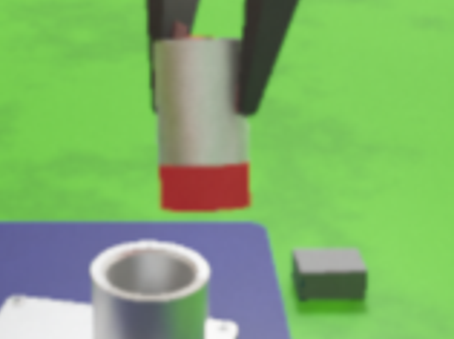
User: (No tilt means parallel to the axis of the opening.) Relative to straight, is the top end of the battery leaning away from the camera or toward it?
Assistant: It leans 21 degrees away from the camera.

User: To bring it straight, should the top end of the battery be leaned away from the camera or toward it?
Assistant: Lean it 21 degrees toward the camera.

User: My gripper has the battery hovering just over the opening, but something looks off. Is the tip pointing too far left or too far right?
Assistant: Too far right.

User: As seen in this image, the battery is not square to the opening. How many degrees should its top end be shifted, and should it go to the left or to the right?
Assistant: 3 degrees, to the right

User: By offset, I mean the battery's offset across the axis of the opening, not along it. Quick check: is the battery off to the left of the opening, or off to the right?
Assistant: It's off to the right.

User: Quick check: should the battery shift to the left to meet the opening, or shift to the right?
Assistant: It should shift to the left.
